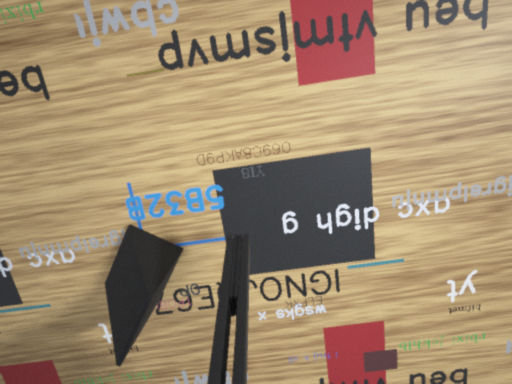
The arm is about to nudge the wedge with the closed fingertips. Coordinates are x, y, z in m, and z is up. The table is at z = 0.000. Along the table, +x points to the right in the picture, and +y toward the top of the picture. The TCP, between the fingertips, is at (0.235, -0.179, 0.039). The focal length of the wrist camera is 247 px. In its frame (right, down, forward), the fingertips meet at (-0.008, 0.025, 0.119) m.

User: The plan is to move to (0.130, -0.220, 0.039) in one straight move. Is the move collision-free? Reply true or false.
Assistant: false

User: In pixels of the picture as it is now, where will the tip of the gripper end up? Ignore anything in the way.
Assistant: (38, 316)

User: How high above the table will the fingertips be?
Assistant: 0.039 m

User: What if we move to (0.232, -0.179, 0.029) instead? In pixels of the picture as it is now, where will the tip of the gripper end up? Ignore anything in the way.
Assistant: (235, 236)
